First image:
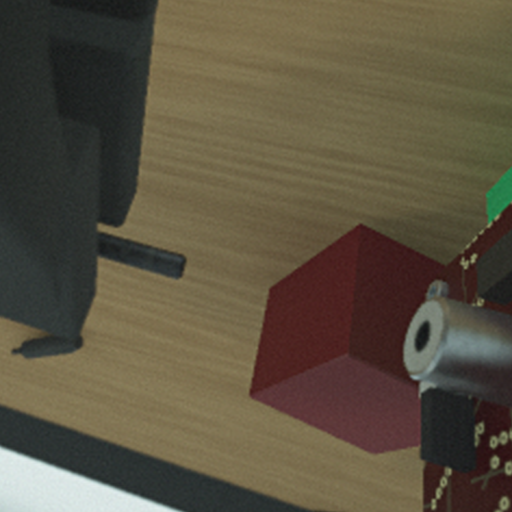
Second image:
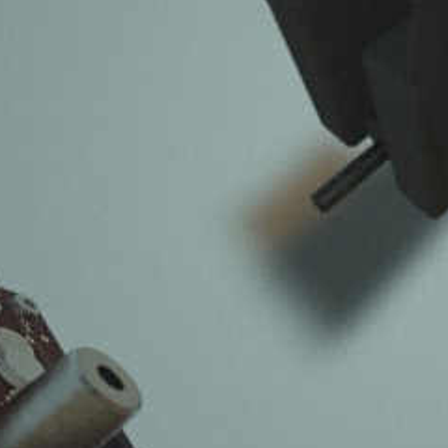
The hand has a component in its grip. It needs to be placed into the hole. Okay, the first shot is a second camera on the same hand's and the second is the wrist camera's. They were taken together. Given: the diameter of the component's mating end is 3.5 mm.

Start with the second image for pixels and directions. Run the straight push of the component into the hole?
Yes. It's lined up and straight, so push it straight in.
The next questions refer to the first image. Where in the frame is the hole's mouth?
[422, 336]
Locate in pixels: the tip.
[184, 268]
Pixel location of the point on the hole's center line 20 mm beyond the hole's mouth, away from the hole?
[262, 290]
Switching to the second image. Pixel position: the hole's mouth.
[110, 378]
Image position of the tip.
[316, 206]
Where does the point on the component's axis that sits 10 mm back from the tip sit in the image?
[368, 162]
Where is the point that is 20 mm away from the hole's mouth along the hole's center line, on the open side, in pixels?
[254, 257]
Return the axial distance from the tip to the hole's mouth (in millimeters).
30
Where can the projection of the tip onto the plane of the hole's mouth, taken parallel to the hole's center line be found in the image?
[110, 377]
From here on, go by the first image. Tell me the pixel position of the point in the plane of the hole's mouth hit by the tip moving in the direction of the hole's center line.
[423, 336]
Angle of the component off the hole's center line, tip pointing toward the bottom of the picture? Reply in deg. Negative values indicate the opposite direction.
0
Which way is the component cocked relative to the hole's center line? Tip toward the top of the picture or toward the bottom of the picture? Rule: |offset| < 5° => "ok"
ok
